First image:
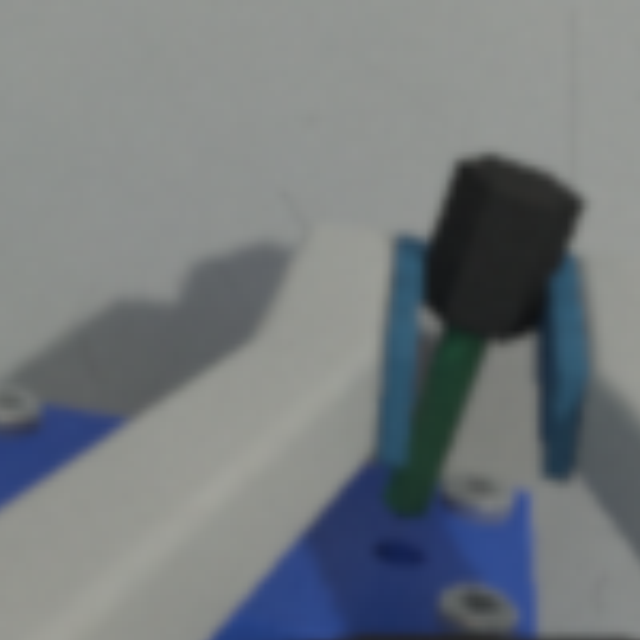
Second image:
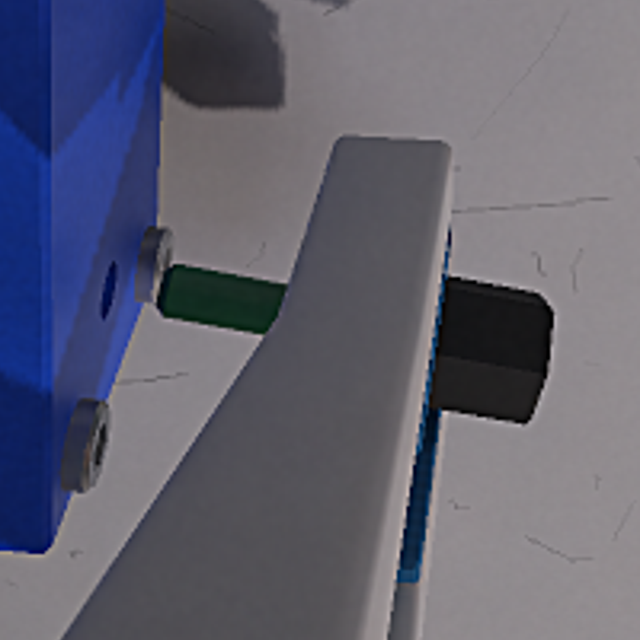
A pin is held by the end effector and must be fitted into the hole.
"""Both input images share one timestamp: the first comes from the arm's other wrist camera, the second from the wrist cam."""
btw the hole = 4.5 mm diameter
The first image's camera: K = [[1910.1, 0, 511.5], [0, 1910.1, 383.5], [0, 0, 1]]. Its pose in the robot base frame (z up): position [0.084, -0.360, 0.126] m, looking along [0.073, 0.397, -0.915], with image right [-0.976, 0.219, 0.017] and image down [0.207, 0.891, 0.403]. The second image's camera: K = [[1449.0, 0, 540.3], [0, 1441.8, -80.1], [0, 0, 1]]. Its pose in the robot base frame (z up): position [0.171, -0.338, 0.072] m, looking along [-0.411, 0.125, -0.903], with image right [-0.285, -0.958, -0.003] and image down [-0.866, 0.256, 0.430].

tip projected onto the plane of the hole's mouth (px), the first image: (394, 550)
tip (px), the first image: (402, 511)
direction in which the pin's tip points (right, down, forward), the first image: [-0.33, 0.88, 0.34]
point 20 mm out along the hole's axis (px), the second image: (360, 318)
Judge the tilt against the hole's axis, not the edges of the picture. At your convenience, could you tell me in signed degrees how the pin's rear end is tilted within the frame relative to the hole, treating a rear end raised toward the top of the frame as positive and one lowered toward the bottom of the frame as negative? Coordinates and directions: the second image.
-4°
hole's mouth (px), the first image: (399, 553)
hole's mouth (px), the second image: (109, 290)
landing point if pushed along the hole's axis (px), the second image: (110, 282)
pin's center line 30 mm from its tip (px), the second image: (524, 355)
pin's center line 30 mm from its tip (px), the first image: (518, 190)
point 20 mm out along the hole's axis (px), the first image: (444, 343)
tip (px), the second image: (160, 288)
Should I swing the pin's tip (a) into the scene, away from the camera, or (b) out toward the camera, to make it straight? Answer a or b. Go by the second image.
a
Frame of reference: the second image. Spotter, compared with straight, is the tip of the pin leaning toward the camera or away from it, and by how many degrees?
Toward the camera, 7°
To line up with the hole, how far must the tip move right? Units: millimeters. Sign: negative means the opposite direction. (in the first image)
0.5
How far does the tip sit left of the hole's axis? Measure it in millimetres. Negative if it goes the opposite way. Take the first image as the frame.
0.5
